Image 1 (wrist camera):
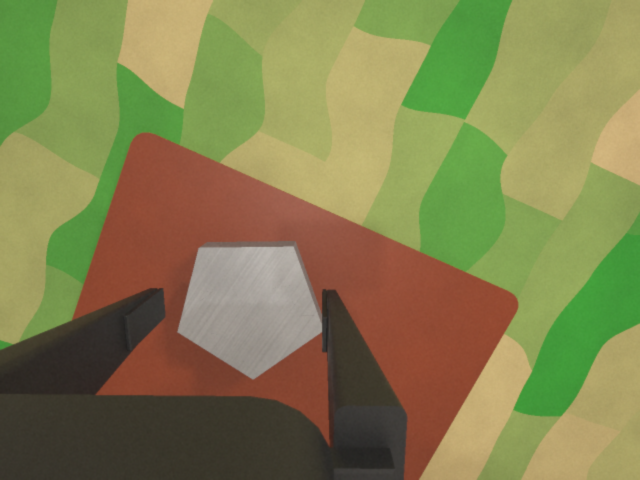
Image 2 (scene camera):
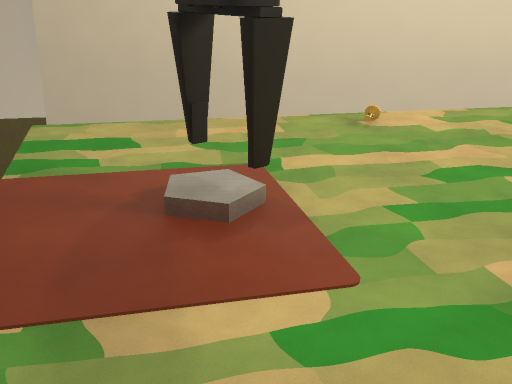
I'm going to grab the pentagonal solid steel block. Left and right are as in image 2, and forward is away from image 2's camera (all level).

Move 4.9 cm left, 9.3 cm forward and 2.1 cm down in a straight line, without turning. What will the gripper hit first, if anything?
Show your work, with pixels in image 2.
Path of the gripper's tip: (226, 153) to (177, 146)
Height above the table: 3.6 cm to 1.5 cm
Nothing is in the way.
Answer: Nothing
